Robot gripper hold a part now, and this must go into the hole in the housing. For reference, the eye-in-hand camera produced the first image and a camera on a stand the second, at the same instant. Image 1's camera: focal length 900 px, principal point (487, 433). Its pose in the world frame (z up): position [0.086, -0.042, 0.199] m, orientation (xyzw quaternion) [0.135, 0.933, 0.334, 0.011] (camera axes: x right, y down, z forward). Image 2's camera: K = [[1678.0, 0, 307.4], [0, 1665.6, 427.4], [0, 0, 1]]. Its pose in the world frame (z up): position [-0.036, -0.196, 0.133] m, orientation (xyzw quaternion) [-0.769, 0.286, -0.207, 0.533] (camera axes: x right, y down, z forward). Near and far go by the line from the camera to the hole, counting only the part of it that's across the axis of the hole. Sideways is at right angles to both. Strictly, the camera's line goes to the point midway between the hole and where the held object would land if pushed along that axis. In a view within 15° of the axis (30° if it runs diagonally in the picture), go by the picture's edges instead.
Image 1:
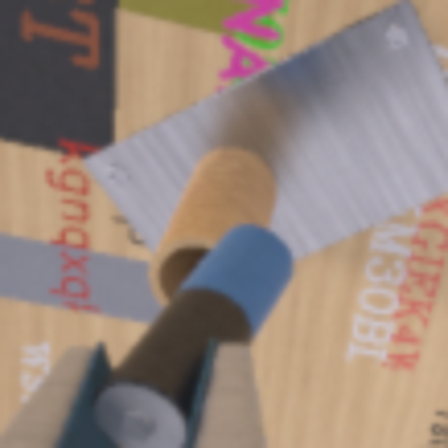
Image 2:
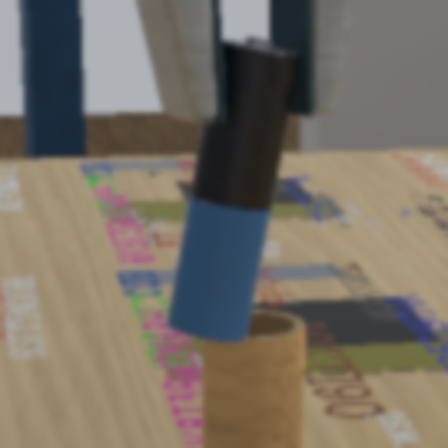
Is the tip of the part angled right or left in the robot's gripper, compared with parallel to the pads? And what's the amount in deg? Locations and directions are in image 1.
11 degrees right
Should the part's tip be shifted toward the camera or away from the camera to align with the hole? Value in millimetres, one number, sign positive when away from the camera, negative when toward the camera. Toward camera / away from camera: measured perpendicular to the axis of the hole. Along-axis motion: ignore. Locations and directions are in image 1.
+9.6
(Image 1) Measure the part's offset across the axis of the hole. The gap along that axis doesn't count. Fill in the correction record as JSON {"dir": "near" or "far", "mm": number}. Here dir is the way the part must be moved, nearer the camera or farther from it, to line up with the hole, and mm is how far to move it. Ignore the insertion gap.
{"dir": "far", "mm": 9.6}
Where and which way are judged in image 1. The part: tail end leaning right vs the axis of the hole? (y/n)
No
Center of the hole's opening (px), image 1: (200, 283)
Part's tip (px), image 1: (257, 259)
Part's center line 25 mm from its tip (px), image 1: (206, 330)
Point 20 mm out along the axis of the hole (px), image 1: (180, 340)
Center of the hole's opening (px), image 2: (253, 324)
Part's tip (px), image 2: (206, 332)
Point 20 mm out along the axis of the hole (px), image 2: (253, 216)
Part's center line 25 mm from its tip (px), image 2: (232, 192)
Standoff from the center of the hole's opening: 1.4 mm
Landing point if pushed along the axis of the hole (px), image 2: (206, 339)
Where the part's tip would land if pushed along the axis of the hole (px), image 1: (258, 255)
